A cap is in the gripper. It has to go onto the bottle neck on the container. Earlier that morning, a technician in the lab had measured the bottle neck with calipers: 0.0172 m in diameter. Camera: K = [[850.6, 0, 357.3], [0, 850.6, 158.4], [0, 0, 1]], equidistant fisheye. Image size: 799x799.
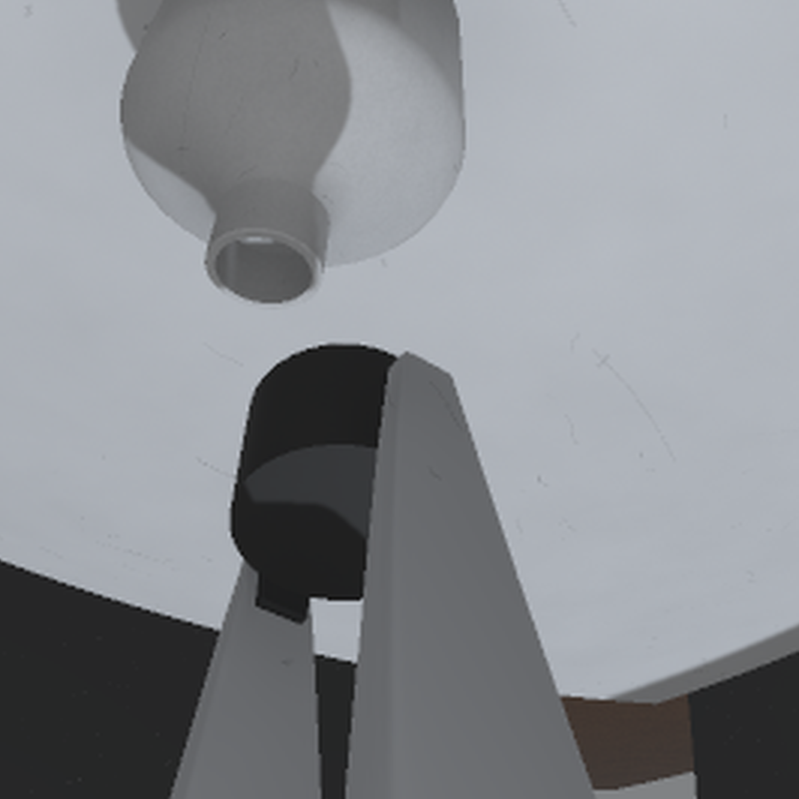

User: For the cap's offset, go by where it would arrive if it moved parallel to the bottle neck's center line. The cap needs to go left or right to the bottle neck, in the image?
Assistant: Left
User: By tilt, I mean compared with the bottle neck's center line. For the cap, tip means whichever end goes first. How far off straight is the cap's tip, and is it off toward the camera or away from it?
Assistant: 21°, away from the camera
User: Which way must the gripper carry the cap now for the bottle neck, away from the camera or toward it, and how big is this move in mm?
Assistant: Away from the camera, 7.1 mm.
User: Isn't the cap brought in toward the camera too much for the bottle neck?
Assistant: Yes
